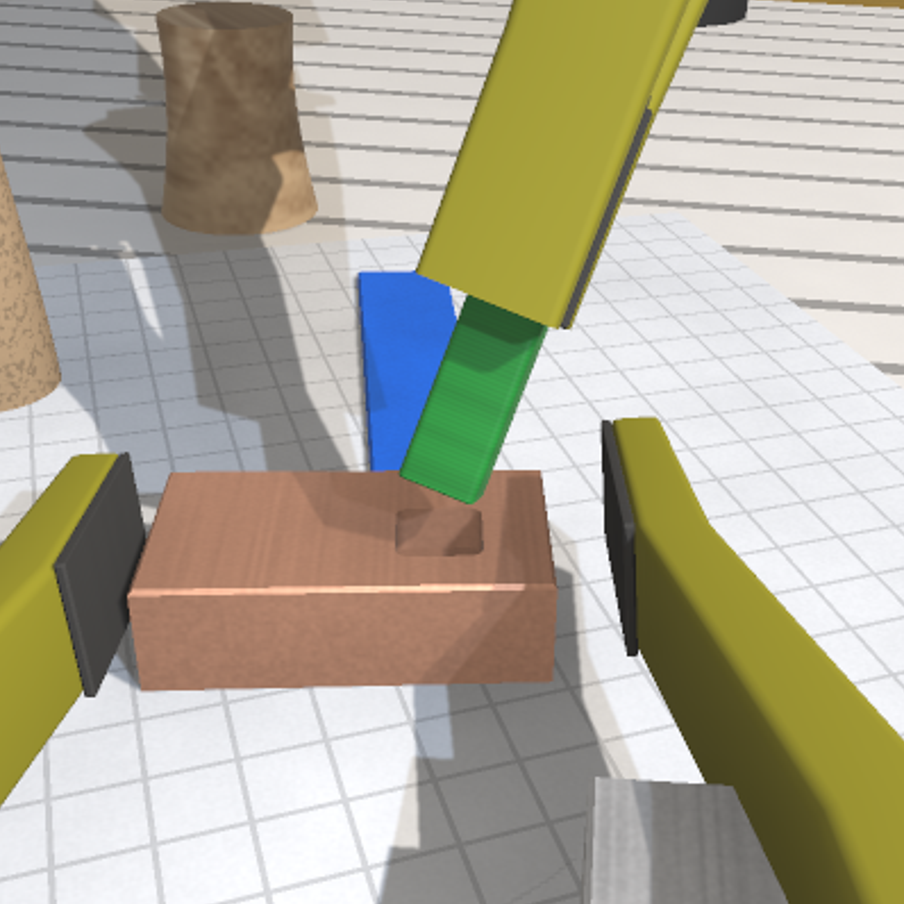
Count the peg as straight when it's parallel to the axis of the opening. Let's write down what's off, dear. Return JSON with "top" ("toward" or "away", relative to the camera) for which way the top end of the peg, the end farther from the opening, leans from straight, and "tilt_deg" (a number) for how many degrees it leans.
{"top": "away", "tilt_deg": 21}
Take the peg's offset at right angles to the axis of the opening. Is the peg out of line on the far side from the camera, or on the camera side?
On the camera side, 3.9 mm.
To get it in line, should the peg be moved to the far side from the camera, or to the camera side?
To the far side from the camera, 3.9 mm.
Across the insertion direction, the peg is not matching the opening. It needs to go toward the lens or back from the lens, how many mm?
Back from the lens, 3.9 mm.
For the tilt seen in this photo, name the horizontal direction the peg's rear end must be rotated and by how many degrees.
Left, 21°
